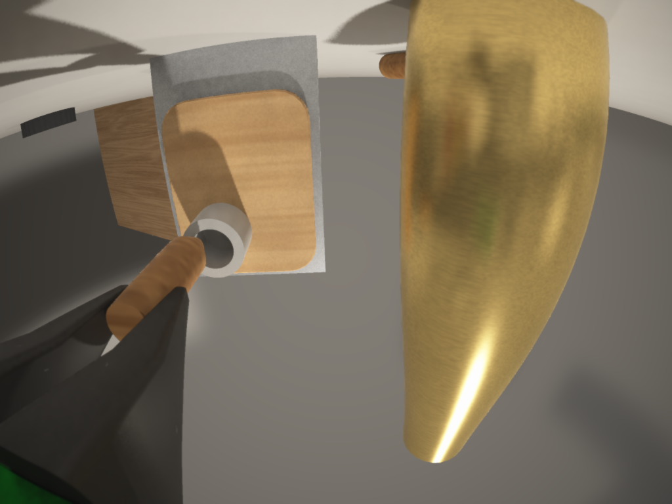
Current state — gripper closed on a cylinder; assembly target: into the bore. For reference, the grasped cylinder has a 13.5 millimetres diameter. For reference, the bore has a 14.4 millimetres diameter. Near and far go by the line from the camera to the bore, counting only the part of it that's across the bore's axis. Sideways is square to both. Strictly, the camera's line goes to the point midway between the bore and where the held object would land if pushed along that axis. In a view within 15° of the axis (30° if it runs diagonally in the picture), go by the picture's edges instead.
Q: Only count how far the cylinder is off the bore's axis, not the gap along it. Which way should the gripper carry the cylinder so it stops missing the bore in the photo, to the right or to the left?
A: It should carry it to the right.

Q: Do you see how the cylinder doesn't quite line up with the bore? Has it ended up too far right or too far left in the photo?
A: It's ended up too far left.

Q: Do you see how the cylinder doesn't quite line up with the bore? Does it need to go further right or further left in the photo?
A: It needs to go further right.

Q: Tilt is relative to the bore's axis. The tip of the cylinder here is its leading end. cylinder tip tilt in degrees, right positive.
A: 3

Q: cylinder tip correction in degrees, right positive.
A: -3

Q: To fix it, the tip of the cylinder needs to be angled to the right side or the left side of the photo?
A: It needs to be angled to the left side.
